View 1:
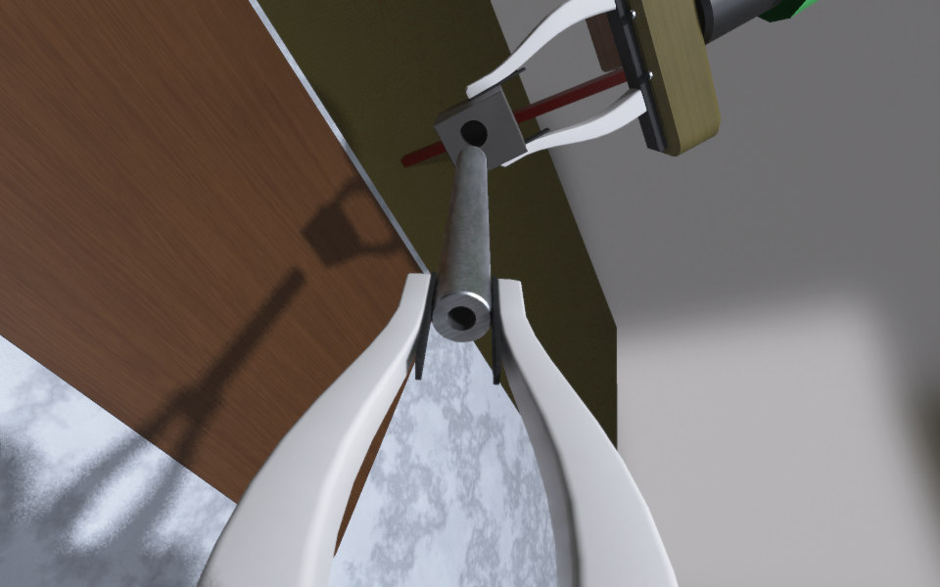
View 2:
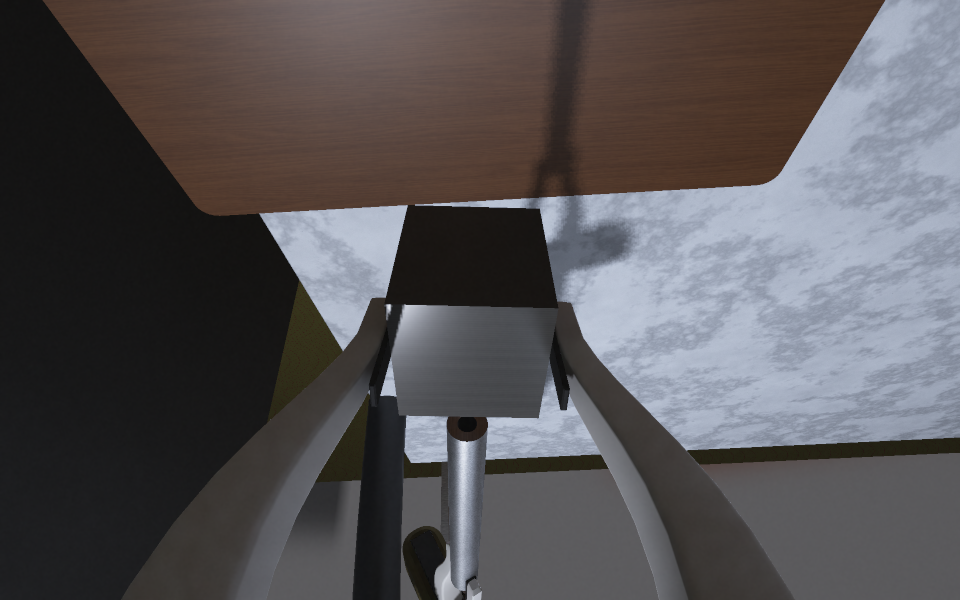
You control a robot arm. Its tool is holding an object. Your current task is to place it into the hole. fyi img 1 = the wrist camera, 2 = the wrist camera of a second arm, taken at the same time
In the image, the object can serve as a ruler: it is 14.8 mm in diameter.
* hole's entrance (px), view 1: (473, 134)
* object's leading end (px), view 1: (471, 161)
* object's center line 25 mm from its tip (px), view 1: (470, 176)
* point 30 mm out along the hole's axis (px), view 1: (472, 147)
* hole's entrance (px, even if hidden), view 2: (456, 351)
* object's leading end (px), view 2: (467, 423)
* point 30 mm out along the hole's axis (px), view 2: (456, 412)
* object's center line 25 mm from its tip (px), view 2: (466, 461)
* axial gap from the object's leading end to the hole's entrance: 39.2 mm
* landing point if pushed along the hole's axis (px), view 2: (468, 346)
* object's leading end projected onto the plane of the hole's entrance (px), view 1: (472, 142)
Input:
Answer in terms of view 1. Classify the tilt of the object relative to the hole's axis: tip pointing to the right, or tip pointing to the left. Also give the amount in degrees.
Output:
0°
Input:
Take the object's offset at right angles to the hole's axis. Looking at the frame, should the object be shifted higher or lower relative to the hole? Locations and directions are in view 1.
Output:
Higher
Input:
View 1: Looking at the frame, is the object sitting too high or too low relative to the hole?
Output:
Too low
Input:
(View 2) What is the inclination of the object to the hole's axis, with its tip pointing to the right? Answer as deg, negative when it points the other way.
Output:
0
